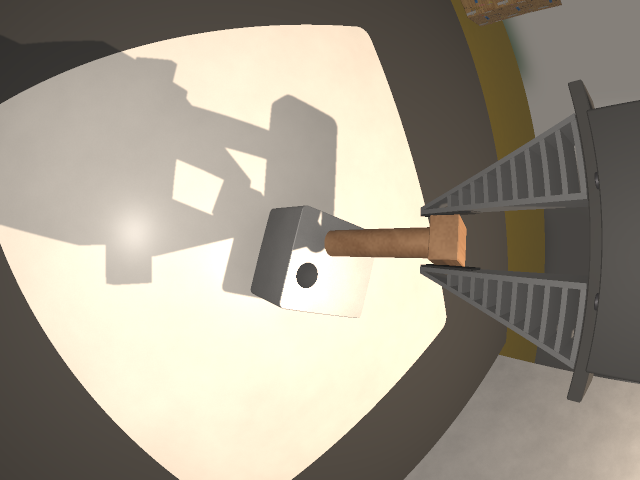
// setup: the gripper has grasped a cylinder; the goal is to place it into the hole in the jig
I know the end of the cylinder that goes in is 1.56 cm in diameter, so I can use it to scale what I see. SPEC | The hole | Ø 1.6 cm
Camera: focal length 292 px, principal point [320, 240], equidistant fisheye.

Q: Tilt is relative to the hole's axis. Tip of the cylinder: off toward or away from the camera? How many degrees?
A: Toward, 15°
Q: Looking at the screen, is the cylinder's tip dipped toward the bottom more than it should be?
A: Yes
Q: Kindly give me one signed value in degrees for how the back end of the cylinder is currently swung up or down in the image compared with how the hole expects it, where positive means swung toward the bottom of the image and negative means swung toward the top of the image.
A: -6°
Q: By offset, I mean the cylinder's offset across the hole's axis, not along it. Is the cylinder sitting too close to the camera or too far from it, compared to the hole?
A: Too far
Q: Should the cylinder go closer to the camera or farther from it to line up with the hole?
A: Closer
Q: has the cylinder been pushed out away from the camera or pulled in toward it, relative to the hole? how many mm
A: pushed out away from the camera, 7.1 mm
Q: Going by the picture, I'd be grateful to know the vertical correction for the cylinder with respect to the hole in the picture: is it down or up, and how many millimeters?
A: Down, 21.7 mm
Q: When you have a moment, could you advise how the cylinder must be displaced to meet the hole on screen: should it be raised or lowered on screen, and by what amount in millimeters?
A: Lowered, 21.7 mm
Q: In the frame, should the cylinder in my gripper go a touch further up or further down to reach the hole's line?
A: down
